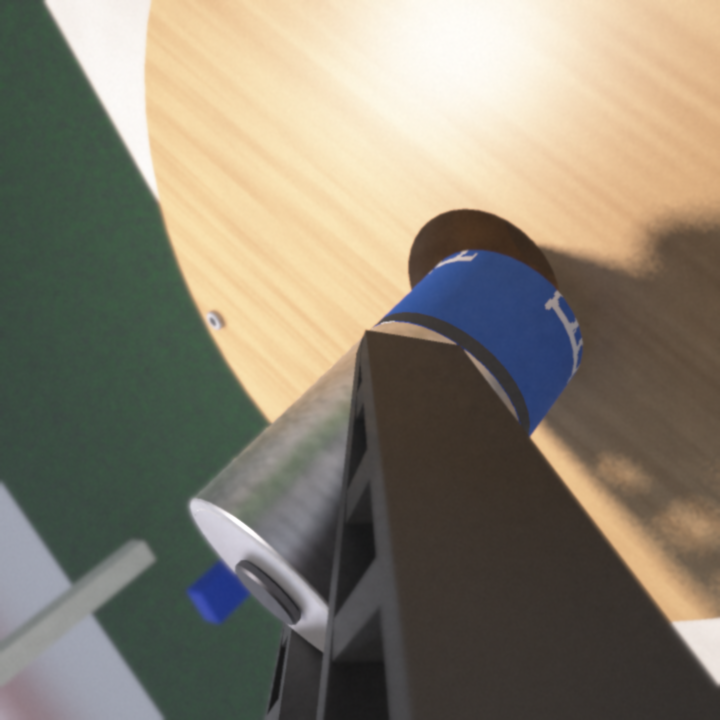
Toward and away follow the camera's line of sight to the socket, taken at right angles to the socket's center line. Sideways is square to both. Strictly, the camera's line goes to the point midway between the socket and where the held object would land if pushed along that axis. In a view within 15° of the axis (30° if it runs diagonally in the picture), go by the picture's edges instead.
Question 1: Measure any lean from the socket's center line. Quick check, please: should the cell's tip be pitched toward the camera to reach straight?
No
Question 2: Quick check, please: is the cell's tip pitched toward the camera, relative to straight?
Yes
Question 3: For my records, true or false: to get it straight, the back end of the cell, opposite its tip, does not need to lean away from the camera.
True
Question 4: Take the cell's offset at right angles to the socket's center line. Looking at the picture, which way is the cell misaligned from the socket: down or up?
Down
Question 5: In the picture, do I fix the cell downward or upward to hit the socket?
Fix it upward in the picture.
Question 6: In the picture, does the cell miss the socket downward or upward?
It misses downward in the picture.
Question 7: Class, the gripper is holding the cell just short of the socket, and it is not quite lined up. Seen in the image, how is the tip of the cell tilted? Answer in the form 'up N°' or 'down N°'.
up 4°
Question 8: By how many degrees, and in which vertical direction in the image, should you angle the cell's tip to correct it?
4° down
